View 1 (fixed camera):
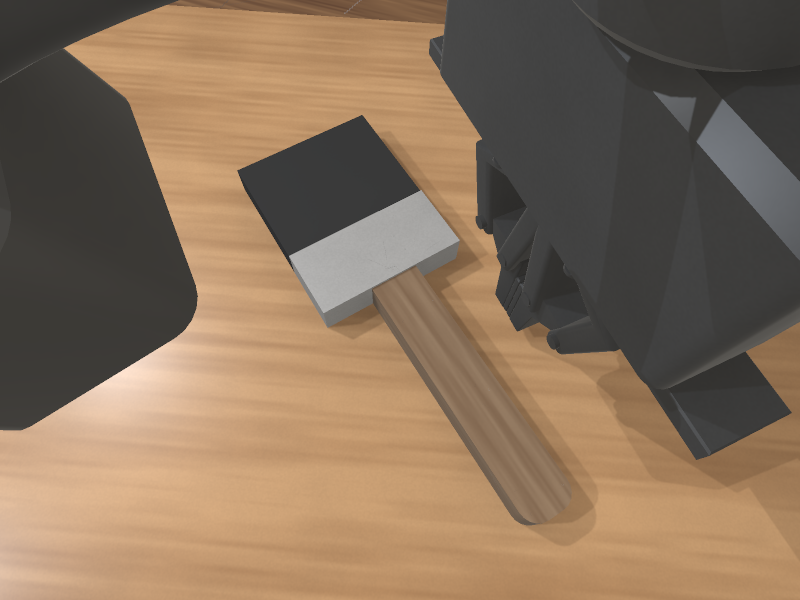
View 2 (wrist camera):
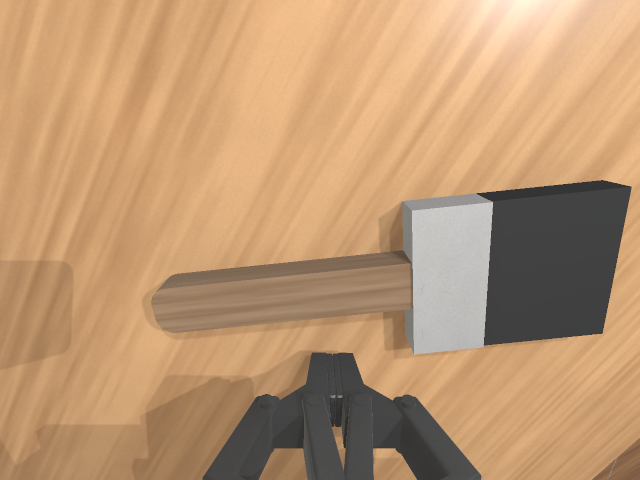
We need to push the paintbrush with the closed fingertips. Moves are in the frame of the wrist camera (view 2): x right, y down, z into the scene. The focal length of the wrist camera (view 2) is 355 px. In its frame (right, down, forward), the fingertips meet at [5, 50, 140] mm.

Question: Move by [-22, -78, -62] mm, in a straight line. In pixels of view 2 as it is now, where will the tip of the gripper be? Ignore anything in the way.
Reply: [241, 112]

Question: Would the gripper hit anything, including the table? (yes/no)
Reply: no

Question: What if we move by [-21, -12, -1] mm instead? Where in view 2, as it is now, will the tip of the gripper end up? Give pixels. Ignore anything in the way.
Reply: [277, 337]

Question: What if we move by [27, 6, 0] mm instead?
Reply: [400, 382]
